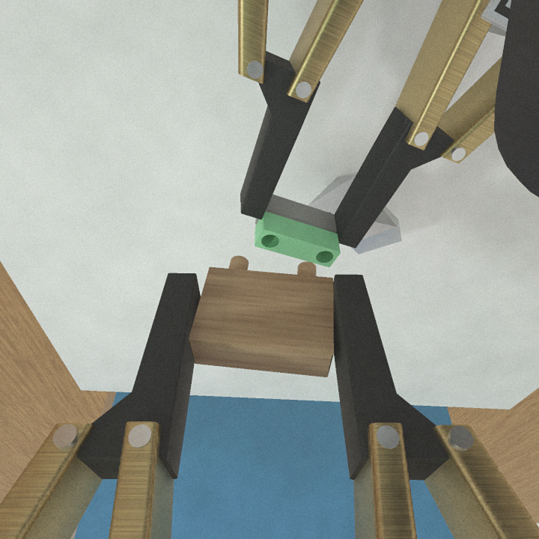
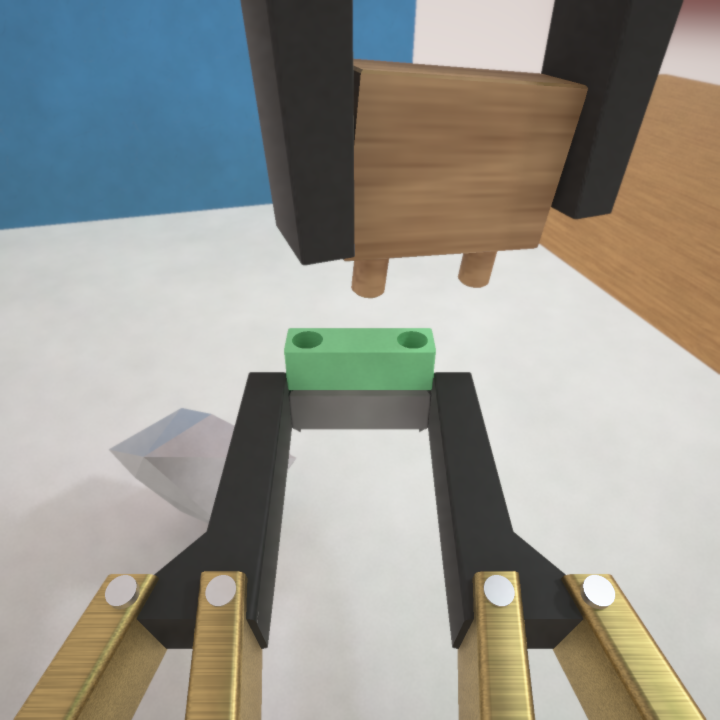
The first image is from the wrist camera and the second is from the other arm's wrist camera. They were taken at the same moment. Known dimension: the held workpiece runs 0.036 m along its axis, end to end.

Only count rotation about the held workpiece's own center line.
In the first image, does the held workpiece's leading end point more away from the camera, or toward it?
away
